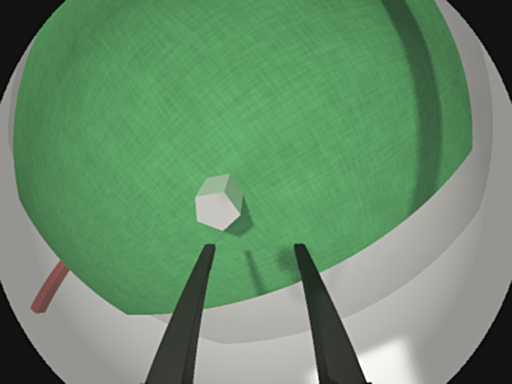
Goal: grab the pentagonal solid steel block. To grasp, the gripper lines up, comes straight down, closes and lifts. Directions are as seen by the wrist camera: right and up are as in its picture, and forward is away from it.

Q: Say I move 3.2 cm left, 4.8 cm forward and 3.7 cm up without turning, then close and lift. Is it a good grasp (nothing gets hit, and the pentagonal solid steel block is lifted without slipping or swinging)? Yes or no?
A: Yes

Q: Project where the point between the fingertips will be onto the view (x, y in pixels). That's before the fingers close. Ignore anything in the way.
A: (224, 196)

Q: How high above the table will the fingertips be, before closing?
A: 2.2 cm

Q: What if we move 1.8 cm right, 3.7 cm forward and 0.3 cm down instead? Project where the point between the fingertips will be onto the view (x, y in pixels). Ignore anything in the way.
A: (273, 237)

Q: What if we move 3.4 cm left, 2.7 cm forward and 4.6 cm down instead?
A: (221, 279)
